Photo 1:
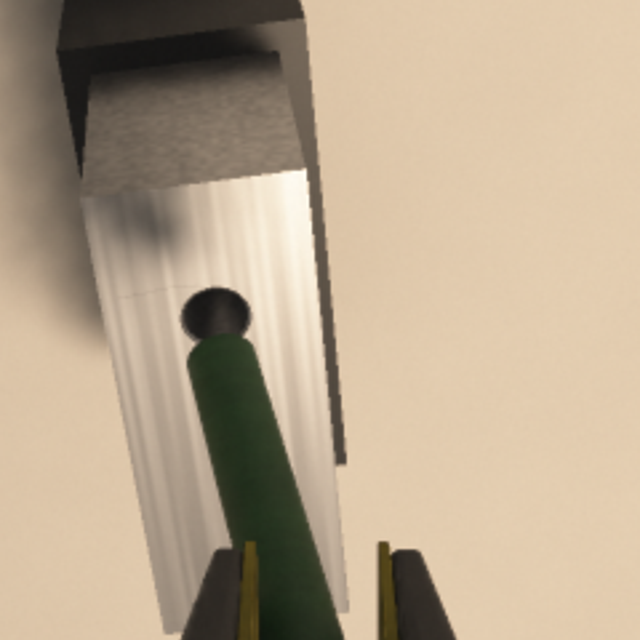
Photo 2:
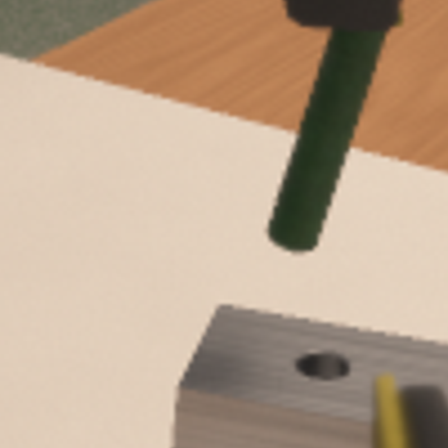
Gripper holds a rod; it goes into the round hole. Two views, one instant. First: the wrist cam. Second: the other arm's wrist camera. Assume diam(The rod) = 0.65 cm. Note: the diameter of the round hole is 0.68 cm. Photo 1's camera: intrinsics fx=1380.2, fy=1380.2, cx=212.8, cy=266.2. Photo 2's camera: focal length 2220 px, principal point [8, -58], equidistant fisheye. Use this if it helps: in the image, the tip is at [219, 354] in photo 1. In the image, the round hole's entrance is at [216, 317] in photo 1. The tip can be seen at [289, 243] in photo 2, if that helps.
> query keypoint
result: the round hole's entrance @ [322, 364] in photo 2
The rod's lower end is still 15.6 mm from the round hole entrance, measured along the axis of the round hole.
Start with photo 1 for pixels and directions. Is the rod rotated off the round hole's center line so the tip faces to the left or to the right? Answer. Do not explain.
left
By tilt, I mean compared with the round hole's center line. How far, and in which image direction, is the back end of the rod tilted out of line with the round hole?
7.5° to the right
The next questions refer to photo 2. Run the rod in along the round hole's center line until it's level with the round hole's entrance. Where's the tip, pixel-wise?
[277, 355]
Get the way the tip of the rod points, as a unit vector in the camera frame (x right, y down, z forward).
[-0.25, 0.93, 0.27]
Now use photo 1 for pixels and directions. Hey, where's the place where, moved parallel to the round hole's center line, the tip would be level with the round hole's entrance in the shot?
[212, 269]
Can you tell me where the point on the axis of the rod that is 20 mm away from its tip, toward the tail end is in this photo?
[266, 521]
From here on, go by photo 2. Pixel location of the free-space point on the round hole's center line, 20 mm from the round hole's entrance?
[340, 220]
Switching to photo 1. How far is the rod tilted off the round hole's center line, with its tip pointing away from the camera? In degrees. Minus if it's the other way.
-10.2
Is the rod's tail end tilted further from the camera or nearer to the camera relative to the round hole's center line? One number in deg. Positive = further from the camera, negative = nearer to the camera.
10.2
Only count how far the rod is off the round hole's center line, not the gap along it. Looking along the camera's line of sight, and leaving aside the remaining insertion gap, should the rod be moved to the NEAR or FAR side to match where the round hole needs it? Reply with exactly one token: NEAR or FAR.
FAR
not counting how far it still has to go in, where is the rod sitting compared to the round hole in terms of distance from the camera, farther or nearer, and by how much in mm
nearer, 6 mm
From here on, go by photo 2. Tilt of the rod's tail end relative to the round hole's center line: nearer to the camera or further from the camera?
further
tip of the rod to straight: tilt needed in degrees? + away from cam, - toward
+5.6°
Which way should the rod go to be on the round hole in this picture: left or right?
right
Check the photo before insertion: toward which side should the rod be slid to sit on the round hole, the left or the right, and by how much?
The right, 6 mm
